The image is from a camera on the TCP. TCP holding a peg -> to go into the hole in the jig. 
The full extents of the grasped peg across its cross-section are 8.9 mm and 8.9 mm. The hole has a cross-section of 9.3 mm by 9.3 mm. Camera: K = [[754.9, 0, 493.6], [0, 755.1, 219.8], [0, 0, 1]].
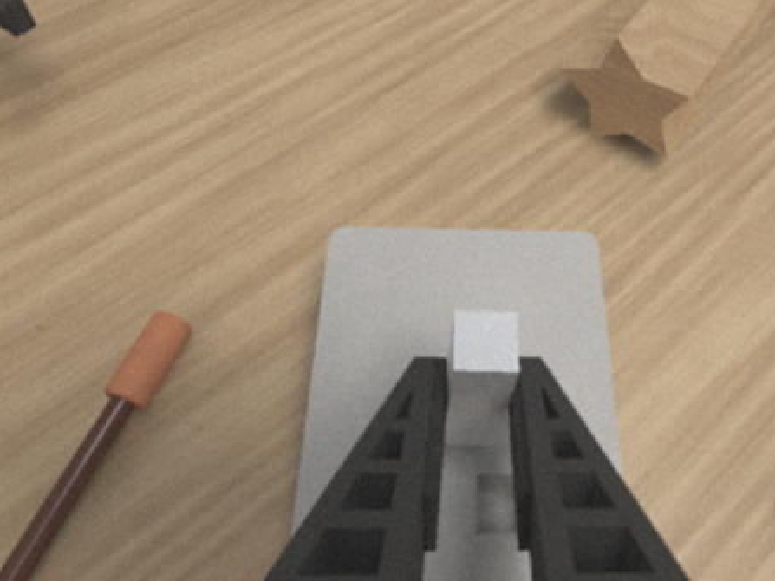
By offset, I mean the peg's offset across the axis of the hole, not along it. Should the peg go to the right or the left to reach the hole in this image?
The right

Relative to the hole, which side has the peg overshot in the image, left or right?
Left

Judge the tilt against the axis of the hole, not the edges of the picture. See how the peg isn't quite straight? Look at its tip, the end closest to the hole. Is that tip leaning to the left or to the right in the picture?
Left

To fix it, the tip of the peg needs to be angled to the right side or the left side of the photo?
It needs to be angled to the right side.

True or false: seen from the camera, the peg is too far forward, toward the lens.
False
